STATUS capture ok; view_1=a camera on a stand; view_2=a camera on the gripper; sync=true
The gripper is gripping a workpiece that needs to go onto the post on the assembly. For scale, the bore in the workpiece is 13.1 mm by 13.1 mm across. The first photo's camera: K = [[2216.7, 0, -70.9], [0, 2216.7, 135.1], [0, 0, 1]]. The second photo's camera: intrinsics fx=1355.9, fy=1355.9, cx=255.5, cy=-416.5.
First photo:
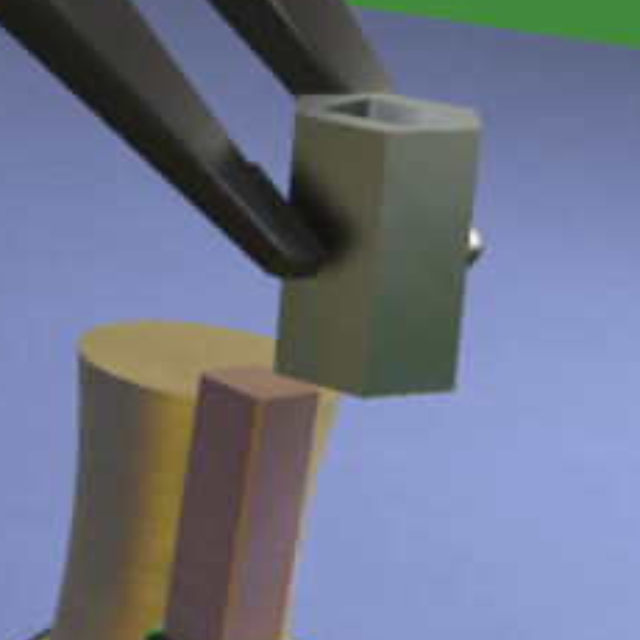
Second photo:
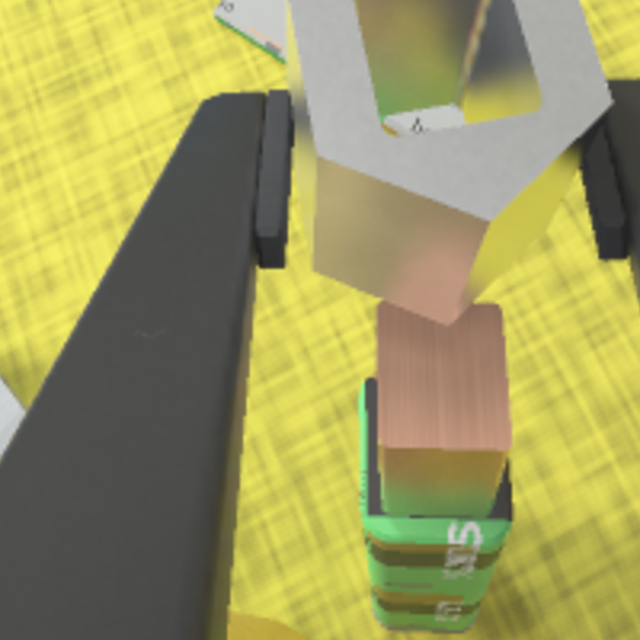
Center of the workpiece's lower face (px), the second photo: (414, 177)
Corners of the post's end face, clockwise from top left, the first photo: (197, 371), (259, 363), (323, 390), (261, 400)
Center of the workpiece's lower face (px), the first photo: (363, 368)
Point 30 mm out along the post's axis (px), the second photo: (450, 285)

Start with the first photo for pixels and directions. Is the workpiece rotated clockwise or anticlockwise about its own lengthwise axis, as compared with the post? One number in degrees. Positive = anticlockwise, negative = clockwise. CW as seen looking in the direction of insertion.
11

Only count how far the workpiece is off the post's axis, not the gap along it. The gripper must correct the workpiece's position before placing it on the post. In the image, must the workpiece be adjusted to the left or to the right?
To the left
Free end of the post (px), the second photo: (441, 372)
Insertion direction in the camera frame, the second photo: [0.08, 0.67, 0.74]
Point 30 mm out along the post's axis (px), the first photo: (292, 176)
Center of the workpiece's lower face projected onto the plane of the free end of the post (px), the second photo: (413, 200)
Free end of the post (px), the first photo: (260, 381)

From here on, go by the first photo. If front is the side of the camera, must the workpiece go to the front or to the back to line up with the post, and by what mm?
To the back, 9 mm.

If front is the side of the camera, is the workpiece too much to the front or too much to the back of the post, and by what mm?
Too much to the front, 9 mm.
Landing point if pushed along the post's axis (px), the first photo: (355, 416)

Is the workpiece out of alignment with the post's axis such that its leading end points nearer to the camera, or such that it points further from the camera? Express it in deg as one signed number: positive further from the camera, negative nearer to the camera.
1

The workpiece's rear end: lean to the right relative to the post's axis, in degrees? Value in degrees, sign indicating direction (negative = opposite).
-4

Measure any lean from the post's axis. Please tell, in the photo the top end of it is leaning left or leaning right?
left
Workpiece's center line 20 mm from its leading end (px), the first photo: (376, 226)

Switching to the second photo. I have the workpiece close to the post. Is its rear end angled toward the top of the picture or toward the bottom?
Bottom

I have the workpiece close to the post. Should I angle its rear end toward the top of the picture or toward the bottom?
Top
